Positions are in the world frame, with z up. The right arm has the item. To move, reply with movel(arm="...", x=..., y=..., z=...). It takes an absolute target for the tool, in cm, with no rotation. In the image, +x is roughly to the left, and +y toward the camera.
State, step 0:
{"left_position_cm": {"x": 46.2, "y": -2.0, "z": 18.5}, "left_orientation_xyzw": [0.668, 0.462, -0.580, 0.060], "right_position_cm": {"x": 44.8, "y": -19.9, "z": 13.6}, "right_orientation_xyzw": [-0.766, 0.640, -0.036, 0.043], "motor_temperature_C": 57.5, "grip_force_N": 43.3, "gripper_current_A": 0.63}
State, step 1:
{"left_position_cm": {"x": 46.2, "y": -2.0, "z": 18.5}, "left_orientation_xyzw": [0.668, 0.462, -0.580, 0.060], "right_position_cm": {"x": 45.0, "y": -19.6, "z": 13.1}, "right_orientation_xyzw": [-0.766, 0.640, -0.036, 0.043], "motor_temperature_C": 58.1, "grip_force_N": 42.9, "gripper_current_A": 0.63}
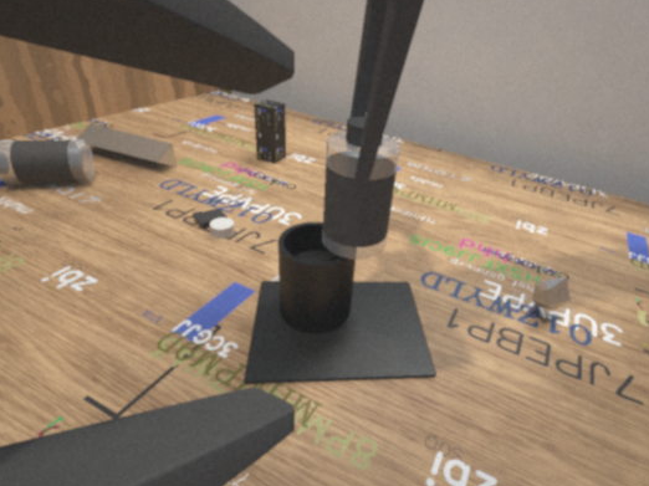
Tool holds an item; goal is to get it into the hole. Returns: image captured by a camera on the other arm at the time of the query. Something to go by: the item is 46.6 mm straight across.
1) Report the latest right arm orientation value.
[-0.766, 0.640, -0.036, 0.043]
